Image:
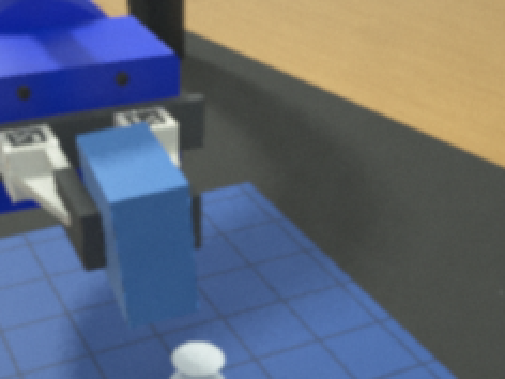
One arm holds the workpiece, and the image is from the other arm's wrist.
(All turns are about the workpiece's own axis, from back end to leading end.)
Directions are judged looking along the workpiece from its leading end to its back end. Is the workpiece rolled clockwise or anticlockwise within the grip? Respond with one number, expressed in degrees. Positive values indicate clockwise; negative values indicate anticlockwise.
-5
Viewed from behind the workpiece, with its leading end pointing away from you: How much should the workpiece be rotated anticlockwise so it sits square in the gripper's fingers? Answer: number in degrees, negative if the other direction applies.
5
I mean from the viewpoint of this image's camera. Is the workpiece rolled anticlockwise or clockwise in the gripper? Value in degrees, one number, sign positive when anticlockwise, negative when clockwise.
5
